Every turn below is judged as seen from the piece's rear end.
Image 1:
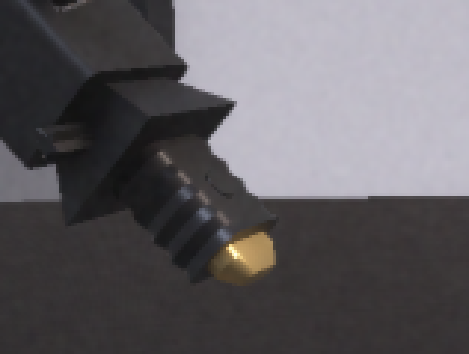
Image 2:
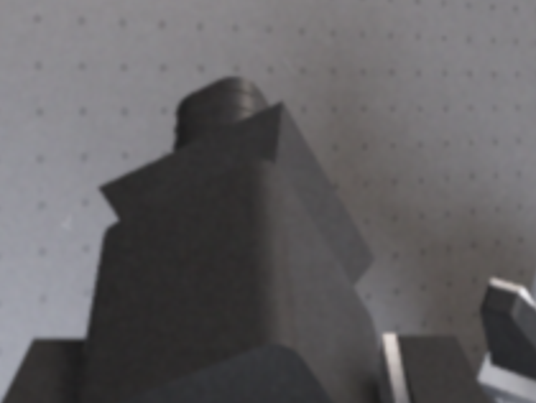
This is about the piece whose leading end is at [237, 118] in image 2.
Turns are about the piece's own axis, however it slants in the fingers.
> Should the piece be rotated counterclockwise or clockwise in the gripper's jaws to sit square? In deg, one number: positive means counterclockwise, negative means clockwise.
-27.6

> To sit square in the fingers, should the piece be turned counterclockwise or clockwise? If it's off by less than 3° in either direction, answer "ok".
clockwise
